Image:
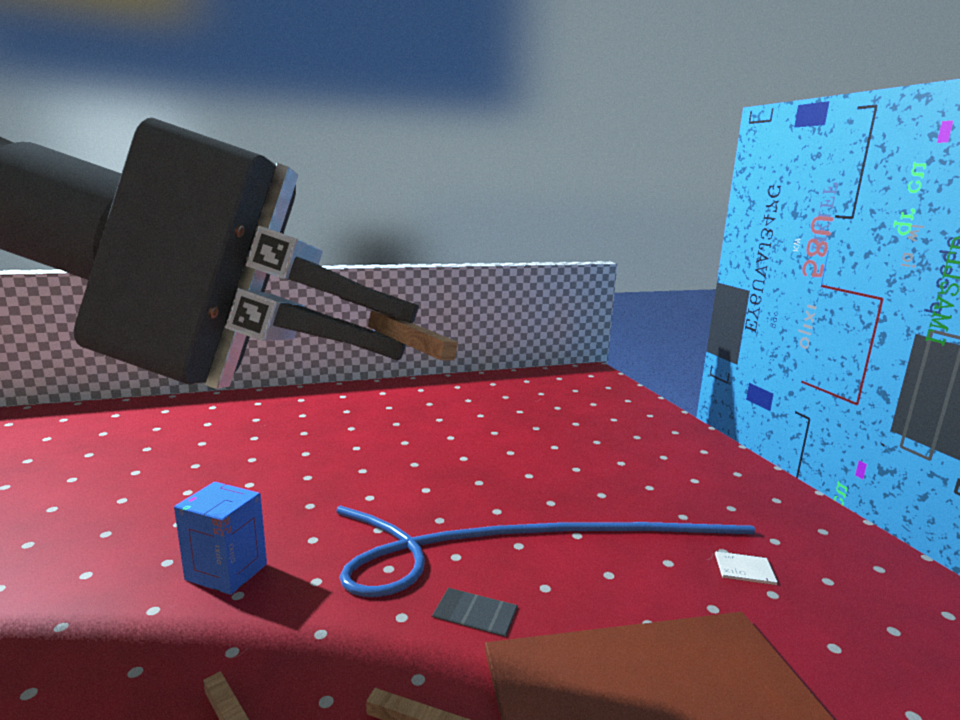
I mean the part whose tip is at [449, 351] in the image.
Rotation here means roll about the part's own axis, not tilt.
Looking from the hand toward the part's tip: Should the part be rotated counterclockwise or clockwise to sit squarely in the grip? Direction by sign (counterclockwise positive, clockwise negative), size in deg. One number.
10
